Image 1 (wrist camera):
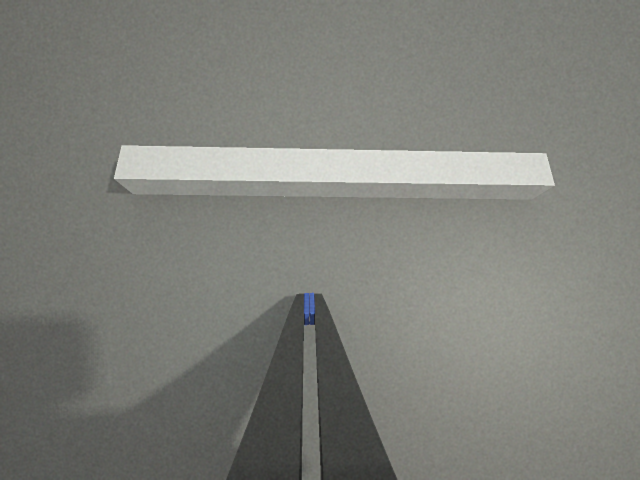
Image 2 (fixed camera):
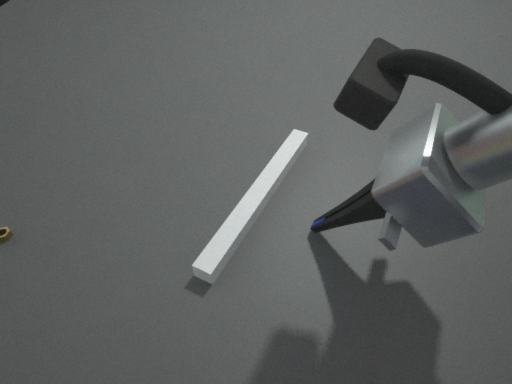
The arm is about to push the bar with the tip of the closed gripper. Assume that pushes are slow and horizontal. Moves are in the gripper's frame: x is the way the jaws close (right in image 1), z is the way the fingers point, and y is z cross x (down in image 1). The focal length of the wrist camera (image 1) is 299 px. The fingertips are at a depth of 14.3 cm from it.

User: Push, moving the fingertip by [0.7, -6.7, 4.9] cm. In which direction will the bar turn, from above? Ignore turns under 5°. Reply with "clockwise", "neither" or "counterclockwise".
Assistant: clockwise

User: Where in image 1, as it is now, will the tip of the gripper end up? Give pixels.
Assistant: [319, 149]

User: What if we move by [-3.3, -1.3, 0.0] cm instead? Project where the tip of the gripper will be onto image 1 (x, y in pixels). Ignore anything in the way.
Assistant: [237, 275]
